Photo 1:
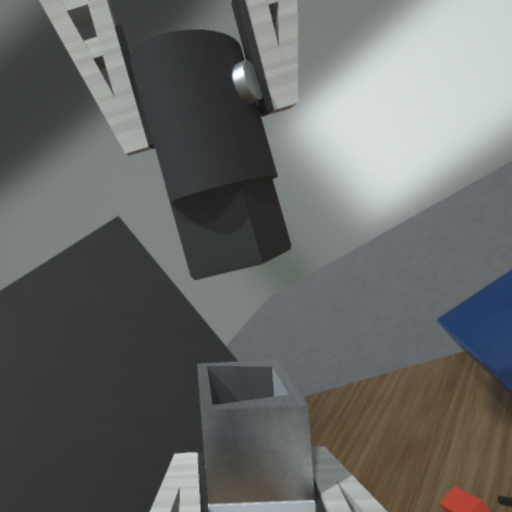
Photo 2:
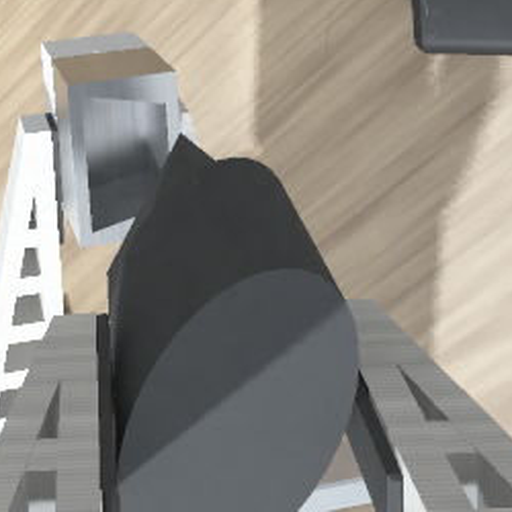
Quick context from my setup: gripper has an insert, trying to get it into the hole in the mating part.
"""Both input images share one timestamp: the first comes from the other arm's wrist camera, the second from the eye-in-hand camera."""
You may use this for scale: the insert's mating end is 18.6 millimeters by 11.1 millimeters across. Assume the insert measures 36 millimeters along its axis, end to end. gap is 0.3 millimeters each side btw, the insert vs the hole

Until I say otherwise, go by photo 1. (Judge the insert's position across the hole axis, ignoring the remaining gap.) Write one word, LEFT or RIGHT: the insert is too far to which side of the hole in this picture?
RIGHT
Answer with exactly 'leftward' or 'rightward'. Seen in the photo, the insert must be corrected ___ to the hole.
leftward
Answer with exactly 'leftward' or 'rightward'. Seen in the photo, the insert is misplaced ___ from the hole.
rightward
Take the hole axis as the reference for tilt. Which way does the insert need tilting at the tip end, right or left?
Left
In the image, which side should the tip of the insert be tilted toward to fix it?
Left
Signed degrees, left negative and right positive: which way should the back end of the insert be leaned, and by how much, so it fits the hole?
+11°
